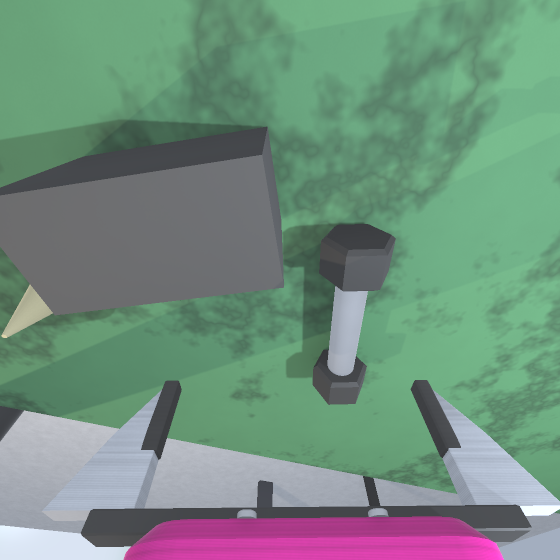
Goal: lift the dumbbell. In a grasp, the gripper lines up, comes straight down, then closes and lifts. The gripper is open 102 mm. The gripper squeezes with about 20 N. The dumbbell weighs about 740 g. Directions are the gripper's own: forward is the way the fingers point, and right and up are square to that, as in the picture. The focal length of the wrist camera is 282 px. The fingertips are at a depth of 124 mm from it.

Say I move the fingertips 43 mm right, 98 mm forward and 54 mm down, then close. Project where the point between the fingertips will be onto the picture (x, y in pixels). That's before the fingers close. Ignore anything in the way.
[337, 321]

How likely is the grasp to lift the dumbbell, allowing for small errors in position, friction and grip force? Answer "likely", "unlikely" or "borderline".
likely

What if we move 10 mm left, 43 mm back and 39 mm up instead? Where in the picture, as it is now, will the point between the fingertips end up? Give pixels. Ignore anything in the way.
[272, 443]

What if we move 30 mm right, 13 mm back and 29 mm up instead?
[389, 365]

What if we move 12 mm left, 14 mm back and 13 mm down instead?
[269, 431]

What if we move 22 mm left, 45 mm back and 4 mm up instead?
[233, 509]

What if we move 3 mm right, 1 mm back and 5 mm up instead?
[303, 378]

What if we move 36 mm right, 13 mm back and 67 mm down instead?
[359, 481]

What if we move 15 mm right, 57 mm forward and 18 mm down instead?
[313, 323]

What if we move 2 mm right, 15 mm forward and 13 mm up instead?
[301, 339]
